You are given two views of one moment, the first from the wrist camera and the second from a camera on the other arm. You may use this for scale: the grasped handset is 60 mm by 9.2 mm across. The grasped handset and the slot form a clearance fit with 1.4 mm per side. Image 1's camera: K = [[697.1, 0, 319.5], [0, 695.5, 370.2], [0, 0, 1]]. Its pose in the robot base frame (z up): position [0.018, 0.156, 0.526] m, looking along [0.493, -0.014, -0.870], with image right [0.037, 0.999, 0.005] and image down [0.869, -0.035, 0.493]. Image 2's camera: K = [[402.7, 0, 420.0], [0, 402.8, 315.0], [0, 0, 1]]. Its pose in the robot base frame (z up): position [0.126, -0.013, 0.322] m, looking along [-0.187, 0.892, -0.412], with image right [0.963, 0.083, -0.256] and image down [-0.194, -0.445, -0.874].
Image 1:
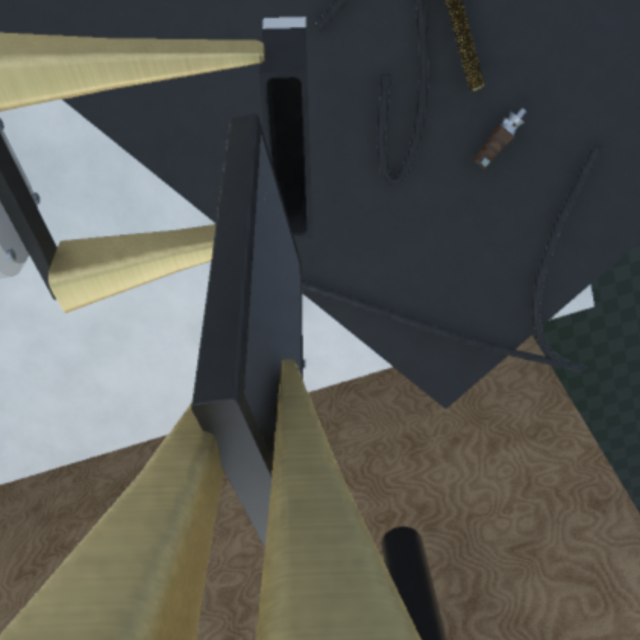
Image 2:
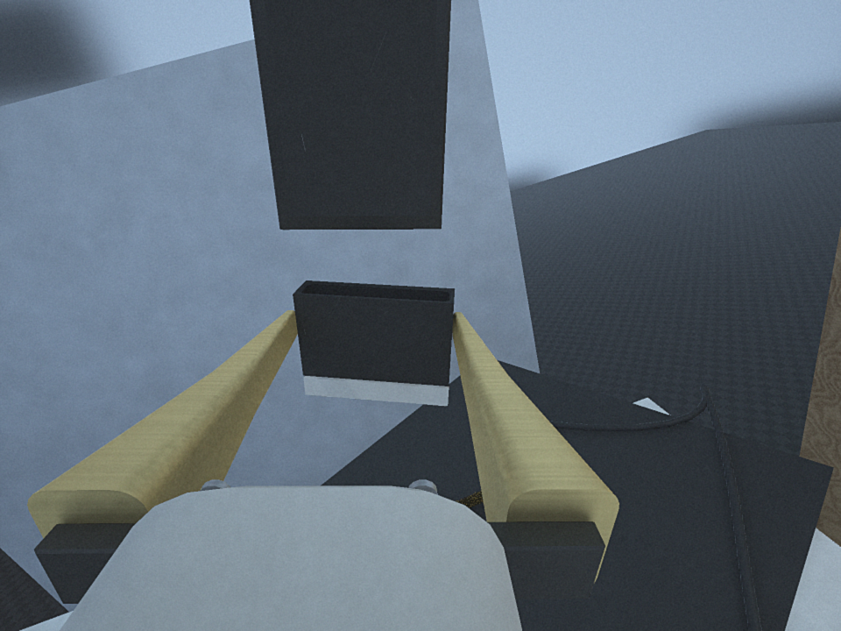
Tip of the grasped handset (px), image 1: (268, 199)
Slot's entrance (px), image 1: (288, 163)
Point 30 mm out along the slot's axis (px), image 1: (288, 208)
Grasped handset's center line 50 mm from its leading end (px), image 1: (264, 293)
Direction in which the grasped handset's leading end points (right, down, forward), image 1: [-0.03, -0.71, 0.70]
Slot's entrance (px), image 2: (375, 291)
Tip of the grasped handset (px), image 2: (362, 226)
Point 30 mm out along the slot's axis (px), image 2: (373, 220)
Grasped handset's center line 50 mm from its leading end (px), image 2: (355, 74)
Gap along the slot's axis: 29 mm
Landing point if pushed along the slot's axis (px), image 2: (365, 296)
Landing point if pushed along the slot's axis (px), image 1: (270, 156)
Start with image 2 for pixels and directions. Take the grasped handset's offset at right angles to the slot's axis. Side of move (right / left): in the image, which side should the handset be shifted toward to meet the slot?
Right
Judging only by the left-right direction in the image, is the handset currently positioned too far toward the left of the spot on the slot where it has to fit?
Yes
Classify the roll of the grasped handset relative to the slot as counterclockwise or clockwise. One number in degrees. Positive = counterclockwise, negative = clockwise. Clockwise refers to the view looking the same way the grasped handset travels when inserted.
11
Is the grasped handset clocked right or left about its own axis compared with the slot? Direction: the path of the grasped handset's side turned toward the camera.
Right
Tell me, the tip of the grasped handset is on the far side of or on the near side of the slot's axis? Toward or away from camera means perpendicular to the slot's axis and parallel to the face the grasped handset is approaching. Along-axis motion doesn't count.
Near side
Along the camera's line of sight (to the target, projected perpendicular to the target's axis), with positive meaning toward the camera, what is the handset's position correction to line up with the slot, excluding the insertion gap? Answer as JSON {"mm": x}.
{"mm": -6}
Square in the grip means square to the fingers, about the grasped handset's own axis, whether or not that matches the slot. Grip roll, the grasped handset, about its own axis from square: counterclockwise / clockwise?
Counterclockwise
